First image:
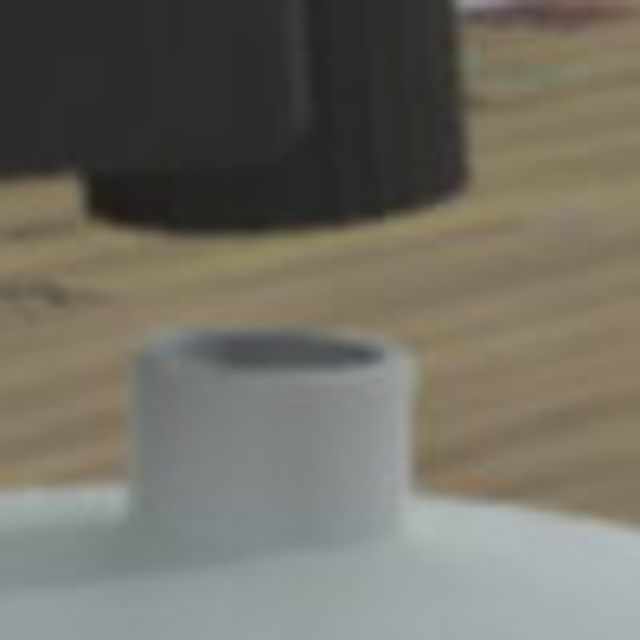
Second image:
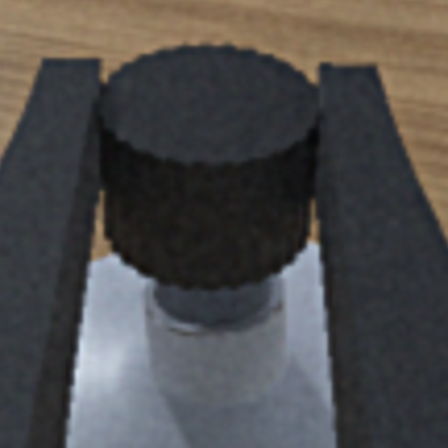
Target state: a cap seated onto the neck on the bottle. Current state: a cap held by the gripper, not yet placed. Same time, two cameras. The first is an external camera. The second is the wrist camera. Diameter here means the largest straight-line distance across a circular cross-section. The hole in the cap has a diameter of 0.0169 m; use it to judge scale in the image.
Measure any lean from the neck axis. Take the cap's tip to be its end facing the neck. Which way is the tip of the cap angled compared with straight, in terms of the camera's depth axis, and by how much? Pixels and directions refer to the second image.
Away from the camera, 5°

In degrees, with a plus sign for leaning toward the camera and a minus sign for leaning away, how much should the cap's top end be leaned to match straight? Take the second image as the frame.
-5°

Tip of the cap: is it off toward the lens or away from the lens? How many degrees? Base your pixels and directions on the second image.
Away from the lens, 5°

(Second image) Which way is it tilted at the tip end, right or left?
left

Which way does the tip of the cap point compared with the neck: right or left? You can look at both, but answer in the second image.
Left

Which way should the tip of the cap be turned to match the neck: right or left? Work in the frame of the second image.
Right
